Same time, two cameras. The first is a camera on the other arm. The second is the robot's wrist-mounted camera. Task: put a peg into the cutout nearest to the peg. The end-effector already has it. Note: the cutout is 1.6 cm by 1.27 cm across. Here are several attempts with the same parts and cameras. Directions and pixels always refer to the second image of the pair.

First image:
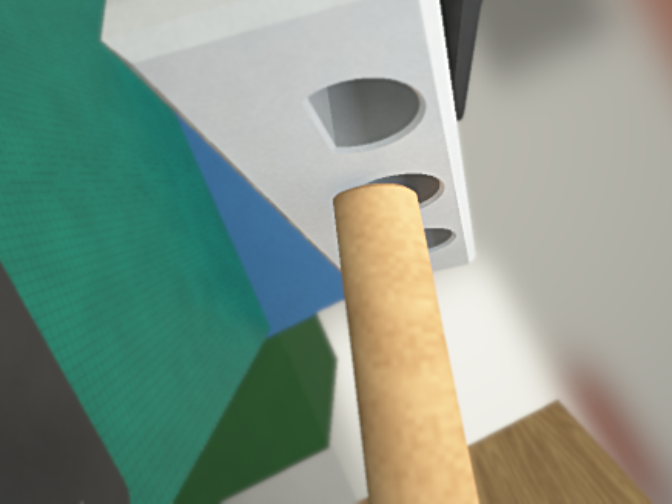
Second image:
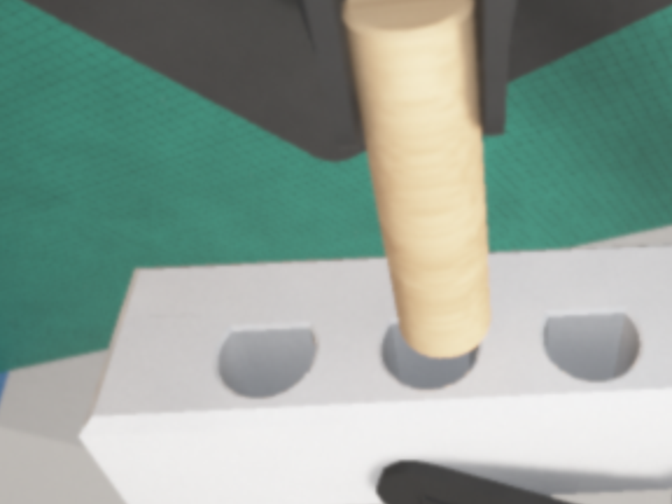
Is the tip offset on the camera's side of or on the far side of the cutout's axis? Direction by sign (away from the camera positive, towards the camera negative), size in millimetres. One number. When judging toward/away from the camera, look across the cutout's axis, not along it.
+3.7
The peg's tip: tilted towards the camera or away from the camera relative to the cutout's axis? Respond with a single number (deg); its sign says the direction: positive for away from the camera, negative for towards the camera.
-1.5
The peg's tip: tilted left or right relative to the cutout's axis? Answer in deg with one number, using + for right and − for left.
+1.5
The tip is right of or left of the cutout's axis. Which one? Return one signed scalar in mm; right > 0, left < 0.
+2.9

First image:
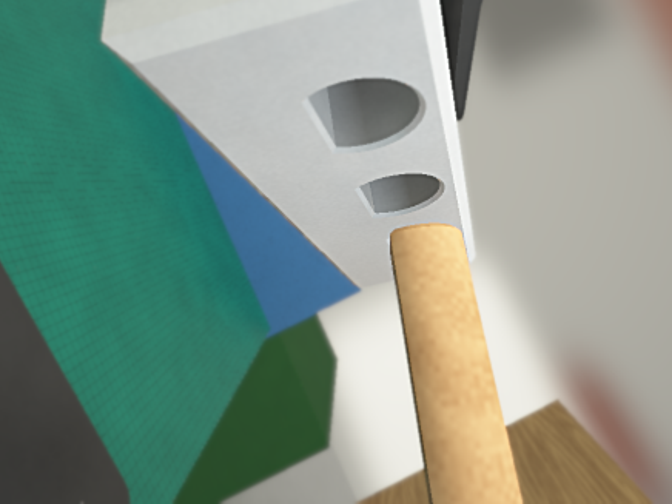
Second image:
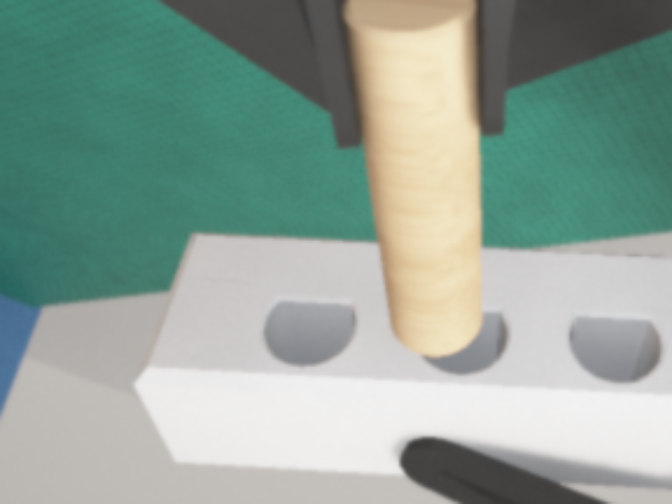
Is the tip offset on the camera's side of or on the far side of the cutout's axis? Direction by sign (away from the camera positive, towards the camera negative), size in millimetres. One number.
-1.4
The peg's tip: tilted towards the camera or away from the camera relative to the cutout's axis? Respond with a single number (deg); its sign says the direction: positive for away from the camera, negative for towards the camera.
-2.2
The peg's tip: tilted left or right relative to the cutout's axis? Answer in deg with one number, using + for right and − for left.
+2.1
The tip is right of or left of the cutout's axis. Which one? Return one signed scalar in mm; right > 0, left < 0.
-4.4

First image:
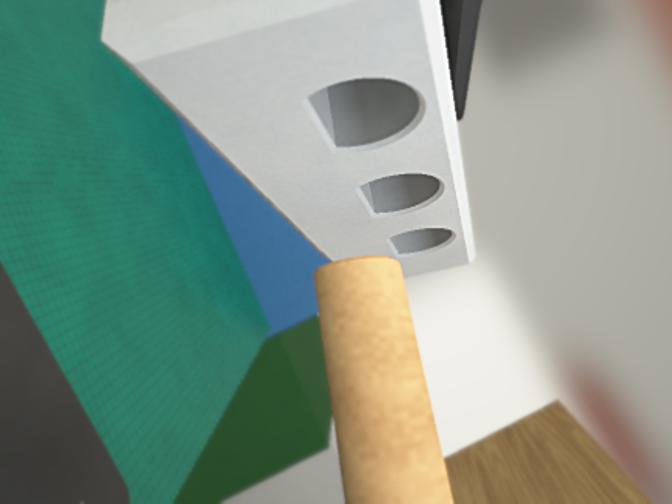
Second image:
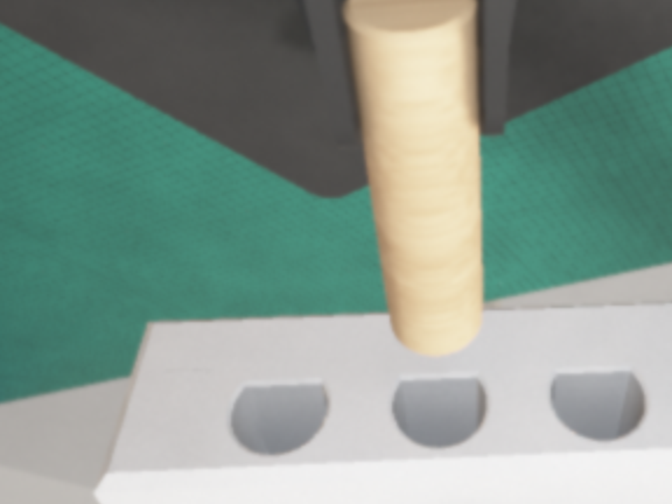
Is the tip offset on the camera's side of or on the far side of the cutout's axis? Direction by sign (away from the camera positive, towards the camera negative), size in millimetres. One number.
+9.0
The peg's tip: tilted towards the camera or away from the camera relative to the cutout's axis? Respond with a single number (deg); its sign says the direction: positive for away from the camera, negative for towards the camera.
+1.4
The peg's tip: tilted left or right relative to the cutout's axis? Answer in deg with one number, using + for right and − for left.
+1.0

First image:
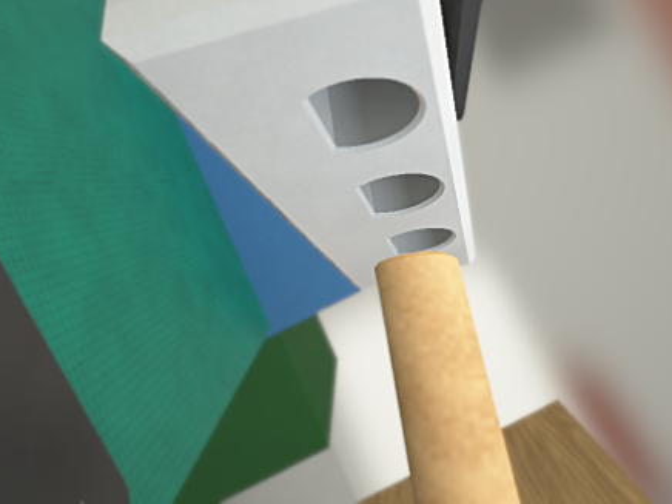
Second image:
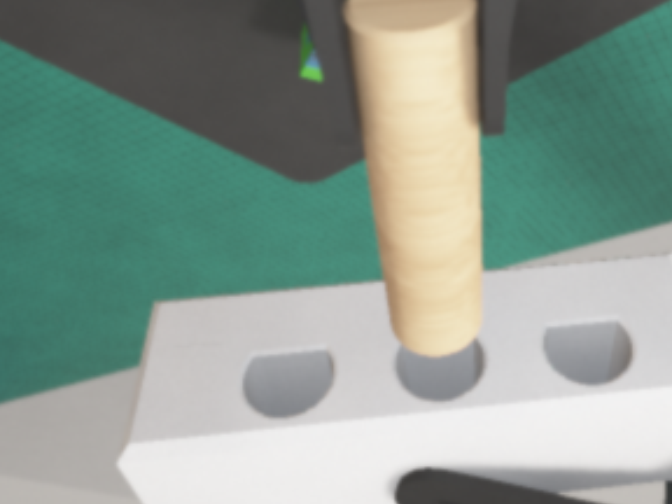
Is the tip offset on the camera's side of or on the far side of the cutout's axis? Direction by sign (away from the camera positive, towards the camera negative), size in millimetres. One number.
0.0
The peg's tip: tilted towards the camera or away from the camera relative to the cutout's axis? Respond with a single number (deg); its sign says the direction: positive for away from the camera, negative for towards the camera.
0.0
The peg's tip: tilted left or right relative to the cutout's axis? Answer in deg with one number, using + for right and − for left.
0.0
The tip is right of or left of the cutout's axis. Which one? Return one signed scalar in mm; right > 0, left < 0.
0.0

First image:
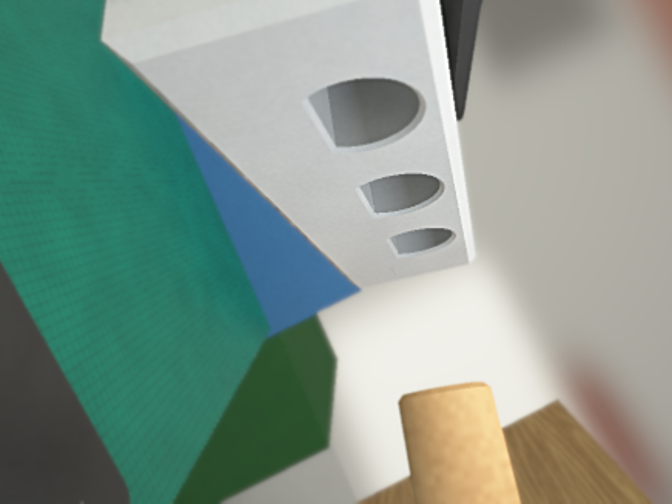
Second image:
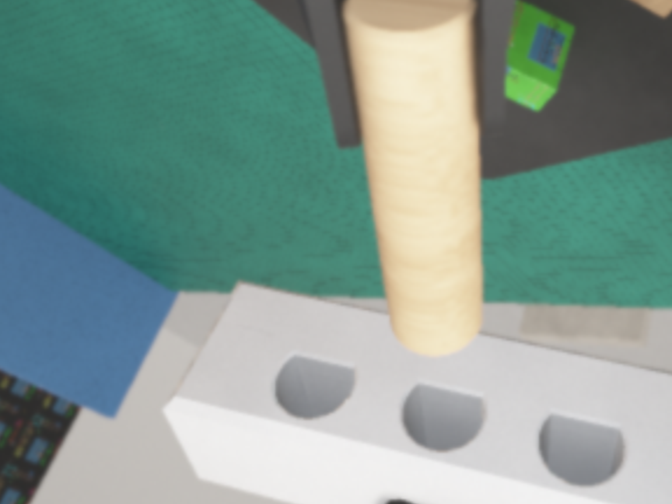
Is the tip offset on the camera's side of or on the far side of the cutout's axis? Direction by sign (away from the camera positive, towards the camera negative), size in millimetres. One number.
-0.2
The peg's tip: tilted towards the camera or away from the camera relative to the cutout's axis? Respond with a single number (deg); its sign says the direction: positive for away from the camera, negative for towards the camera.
0.0
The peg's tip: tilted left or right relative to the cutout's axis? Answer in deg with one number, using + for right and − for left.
0.0
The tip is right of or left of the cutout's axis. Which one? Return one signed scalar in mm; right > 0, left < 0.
+0.2
